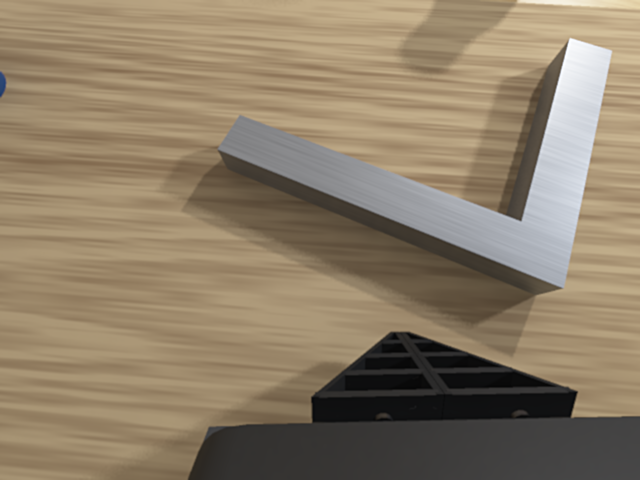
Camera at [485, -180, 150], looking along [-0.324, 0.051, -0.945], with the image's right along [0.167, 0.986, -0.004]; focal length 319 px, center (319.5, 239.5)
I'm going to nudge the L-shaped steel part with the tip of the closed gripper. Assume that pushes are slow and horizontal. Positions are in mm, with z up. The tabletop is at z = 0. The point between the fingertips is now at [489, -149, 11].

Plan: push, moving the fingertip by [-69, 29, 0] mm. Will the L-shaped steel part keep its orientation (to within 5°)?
No.

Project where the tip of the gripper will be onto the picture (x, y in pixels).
[420, 188]

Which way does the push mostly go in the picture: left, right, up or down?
up
